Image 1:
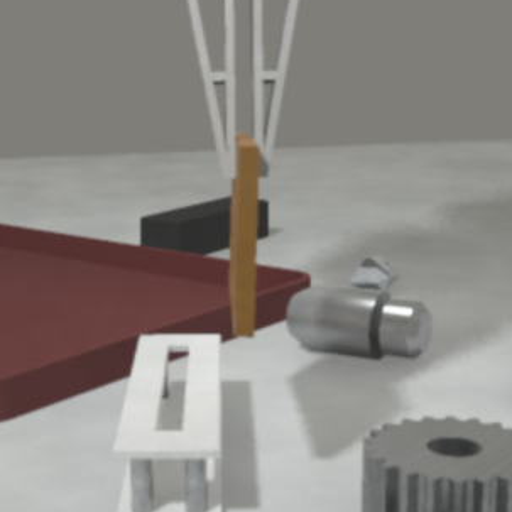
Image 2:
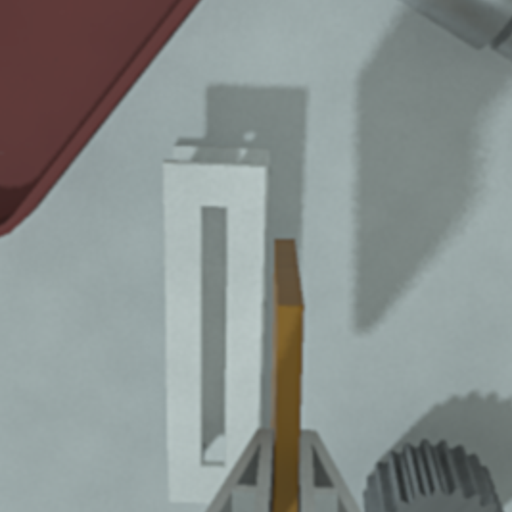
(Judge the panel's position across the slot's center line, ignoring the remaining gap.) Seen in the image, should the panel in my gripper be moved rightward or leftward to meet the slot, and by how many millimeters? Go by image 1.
Leftward, 16 mm
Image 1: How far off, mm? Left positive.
-16 mm
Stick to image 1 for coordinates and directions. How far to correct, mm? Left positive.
16 mm
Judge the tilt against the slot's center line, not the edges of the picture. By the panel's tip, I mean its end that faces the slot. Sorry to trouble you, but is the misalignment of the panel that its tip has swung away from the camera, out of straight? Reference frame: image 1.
No
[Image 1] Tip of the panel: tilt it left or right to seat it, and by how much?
Right by 2°
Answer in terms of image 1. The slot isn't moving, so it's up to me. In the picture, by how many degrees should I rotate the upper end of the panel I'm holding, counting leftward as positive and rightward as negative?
2°
